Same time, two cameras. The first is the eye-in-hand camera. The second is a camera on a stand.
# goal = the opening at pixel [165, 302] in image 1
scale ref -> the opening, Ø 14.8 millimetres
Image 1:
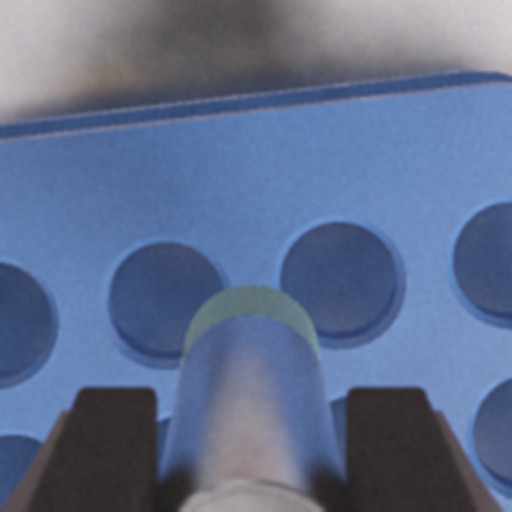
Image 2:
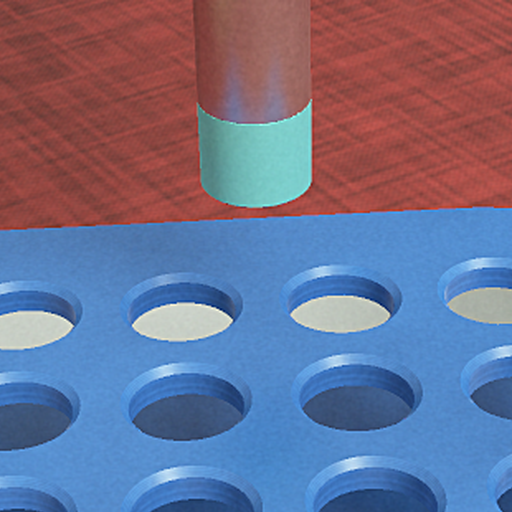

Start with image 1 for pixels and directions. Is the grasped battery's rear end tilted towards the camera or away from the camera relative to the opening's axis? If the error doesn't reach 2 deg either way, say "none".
none

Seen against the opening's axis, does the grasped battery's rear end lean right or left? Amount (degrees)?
0 deg

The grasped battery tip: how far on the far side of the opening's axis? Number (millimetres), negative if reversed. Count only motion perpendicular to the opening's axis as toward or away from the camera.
-1.6

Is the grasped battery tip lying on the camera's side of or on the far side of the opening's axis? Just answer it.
Camera's side

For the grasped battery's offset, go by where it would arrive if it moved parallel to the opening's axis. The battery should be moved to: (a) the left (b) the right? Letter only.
a

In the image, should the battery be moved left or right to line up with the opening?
Left
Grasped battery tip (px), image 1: (251, 349)
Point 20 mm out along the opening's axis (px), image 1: (151, 353)
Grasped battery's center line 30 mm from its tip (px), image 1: (251, 464)
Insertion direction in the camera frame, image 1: [0.00, 0.00, 1.00]
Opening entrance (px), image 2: (181, 305)
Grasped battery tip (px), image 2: (256, 181)
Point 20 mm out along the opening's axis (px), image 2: (173, 176)
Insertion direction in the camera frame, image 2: [0.01, 0.78, 0.63]
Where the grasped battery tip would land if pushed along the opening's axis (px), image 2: (259, 306)
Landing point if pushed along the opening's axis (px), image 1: (251, 301)
